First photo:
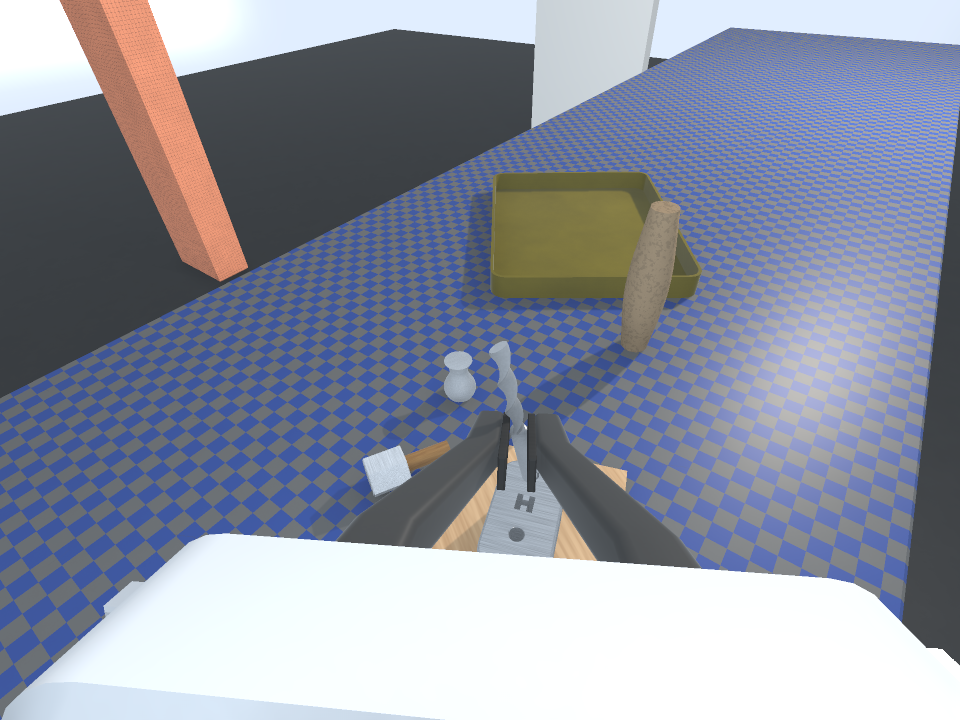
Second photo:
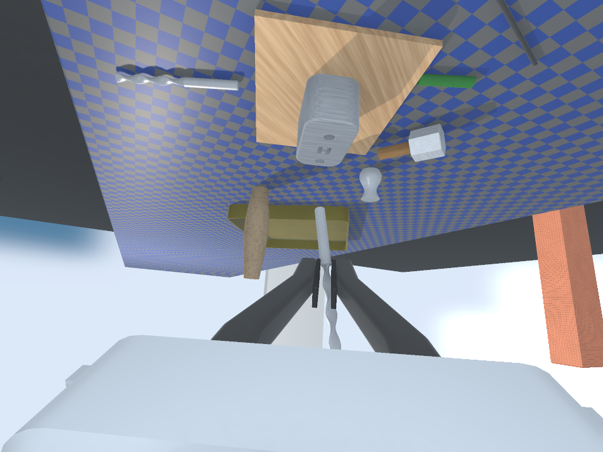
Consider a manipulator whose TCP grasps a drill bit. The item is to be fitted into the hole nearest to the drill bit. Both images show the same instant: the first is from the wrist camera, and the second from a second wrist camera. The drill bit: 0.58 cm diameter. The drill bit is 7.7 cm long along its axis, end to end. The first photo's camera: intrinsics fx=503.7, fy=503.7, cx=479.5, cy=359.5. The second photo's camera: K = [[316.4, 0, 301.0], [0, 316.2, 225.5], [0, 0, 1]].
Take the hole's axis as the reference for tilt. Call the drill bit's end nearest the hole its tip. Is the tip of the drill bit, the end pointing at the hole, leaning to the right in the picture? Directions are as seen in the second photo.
No
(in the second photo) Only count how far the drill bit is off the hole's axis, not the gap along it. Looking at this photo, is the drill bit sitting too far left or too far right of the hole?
It's sitting too far left.
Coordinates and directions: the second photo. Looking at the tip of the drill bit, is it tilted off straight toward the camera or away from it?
Away
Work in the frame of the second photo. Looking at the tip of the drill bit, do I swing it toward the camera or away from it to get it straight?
Toward
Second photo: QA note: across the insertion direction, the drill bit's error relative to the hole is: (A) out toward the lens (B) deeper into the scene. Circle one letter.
A
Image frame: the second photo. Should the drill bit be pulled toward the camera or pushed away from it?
pushed
